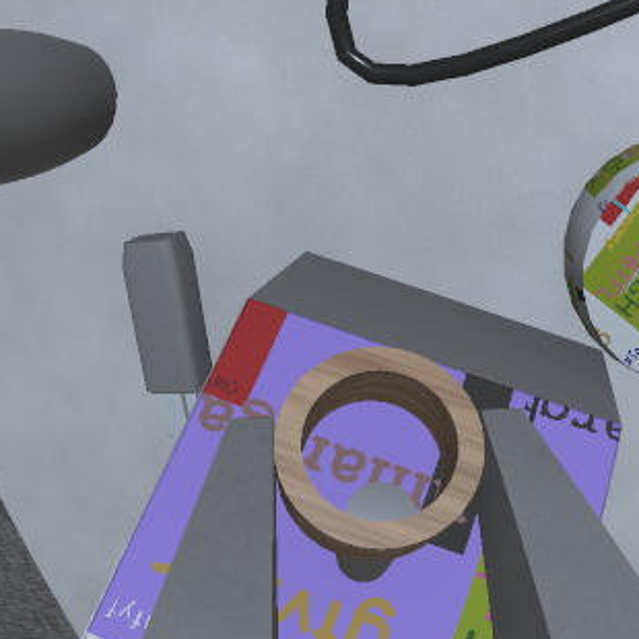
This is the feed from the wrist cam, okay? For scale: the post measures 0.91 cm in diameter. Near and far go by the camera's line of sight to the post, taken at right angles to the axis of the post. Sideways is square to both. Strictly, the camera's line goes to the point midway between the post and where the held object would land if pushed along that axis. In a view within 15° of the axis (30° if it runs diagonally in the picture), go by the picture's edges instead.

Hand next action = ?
Shift the held ring 5.6 mm to the near side. Then guide it straight on.
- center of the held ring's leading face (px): (371, 467)
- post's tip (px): (381, 516)
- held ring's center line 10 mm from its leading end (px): (380, 445)
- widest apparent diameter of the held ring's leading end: 189 px
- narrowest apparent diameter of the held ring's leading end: 180 px
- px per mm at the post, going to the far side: 7.6
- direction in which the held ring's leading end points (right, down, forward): [-0.01, 0.49, 0.87]

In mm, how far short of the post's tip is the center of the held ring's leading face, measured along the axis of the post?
Can't tell exactly when looking along the axis: about 0 to 9 mm. A look from the side would help.
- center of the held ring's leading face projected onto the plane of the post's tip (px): (371, 468)
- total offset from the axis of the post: 6.5 mm
